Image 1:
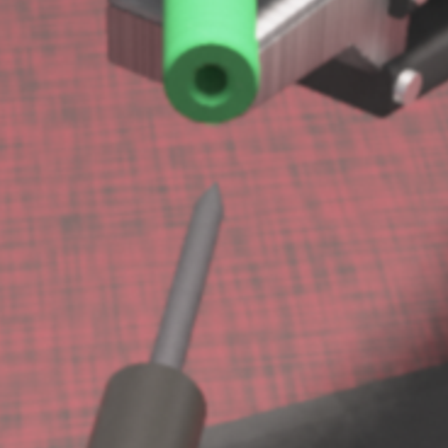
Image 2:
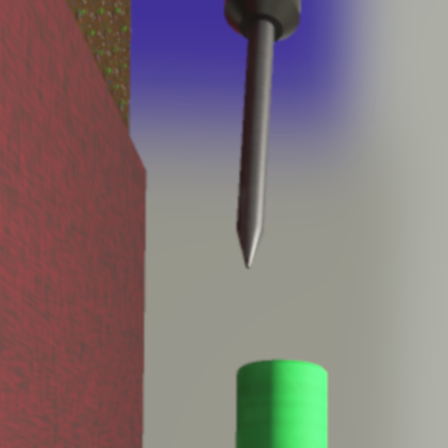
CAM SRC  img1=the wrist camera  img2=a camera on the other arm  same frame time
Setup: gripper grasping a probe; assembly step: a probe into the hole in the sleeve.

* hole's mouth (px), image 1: (211, 83)
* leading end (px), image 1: (216, 183)
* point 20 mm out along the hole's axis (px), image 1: (213, 197)
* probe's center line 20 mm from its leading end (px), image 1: (183, 301)
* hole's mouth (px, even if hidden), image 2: (282, 370)
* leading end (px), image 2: (247, 267)
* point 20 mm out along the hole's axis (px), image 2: (283, 201)
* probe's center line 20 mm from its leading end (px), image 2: (256, 118)
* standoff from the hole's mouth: 11.9 mm
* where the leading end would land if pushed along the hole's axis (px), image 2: (246, 369)
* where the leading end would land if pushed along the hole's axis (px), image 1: (214, 117)
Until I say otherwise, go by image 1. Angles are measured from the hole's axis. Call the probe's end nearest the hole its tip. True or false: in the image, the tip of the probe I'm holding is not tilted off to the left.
True
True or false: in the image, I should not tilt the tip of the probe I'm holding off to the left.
False
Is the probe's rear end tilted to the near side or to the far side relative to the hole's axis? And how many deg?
1° to the near side
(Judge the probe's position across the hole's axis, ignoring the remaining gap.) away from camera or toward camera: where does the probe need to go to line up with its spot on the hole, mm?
toward camera, 4.0 mm
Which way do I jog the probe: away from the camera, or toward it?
toward
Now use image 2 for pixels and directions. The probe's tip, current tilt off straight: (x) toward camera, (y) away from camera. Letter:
x
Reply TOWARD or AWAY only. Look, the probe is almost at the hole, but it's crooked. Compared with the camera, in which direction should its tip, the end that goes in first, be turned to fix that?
AWAY
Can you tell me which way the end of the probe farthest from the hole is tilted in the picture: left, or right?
Right
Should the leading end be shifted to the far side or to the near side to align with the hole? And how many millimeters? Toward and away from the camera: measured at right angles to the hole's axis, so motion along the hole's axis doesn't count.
0.0 mm
